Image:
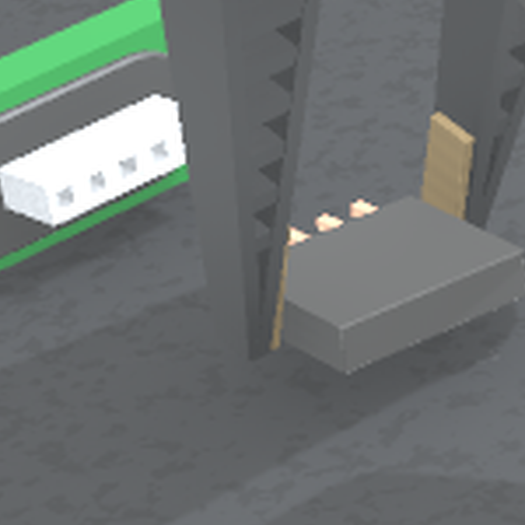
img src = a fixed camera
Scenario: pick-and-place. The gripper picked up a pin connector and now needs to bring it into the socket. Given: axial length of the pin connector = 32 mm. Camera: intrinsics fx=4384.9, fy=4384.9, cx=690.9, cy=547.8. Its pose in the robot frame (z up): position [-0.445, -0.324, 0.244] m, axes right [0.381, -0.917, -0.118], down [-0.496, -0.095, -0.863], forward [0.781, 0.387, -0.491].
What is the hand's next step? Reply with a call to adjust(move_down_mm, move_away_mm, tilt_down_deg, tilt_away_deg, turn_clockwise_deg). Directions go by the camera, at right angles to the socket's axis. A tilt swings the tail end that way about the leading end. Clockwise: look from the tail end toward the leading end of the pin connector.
adjust(-1.3, -0.7, -4, 5, -1)

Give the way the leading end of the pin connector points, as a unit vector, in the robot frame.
[0.49, 0.87, 0.00]

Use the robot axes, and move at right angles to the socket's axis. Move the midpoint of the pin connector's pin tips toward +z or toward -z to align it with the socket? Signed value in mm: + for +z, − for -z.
1.5

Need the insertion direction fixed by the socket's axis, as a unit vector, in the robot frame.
[0.38, 0.92, 0.00]

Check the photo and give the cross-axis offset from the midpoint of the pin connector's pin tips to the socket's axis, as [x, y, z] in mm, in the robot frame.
[0.3, -0.1, 1.5]
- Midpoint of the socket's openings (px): (130, 168)
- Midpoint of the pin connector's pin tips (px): (288, 236)
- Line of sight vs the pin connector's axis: 38 degrees
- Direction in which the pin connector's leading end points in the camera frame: [-0.61, -0.33, 0.72]
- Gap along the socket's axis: 31.0 mm
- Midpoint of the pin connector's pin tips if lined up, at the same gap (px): (287, 224)
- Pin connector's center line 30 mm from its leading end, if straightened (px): (452, 295)
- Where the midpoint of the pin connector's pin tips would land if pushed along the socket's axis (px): (130, 179)
